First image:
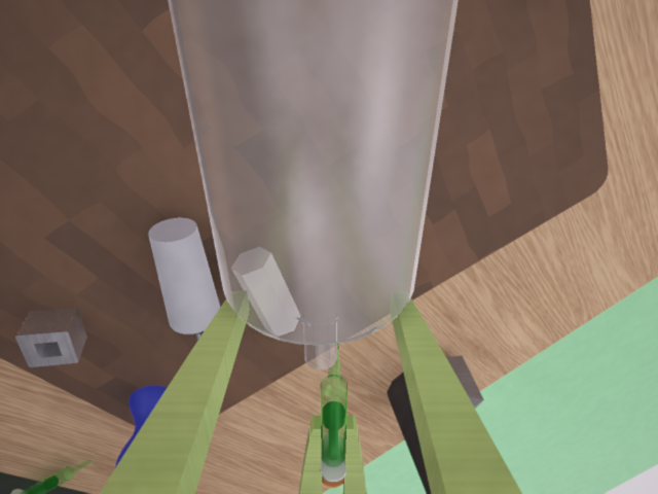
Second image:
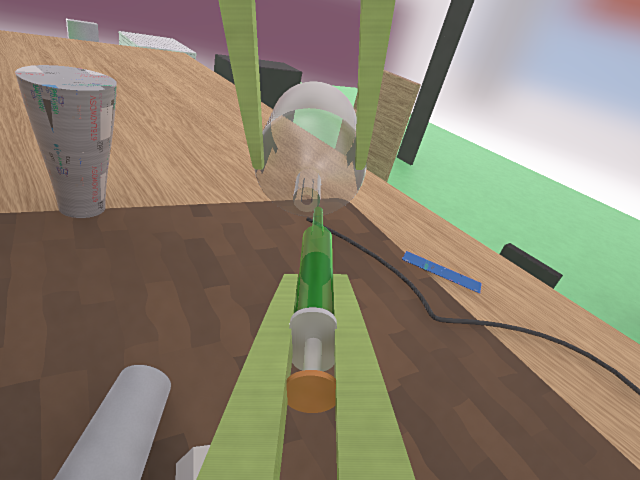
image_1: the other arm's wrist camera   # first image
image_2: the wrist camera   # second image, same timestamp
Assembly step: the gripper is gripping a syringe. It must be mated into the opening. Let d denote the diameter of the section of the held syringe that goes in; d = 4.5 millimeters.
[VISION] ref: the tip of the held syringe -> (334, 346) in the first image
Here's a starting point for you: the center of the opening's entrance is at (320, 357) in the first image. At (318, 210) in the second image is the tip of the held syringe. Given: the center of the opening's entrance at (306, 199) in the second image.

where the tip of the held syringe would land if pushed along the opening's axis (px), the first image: (334, 346)
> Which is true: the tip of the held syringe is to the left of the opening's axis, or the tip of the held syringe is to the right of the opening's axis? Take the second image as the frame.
right
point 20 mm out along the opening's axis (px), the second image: (304, 223)
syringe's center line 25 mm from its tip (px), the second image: (317, 242)
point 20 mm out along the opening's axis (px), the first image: (321, 393)
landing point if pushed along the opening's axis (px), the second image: (318, 210)
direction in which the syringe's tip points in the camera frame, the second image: [0.01, -0.52, 0.85]
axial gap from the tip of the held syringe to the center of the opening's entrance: 0.2 mm
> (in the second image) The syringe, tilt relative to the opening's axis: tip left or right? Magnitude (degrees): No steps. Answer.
0 degrees
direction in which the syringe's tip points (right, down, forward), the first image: [0.00, -0.83, -0.56]
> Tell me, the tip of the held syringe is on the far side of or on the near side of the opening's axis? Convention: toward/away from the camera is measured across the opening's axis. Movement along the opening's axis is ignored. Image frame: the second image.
far side
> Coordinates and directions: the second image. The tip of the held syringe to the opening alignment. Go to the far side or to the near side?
near side
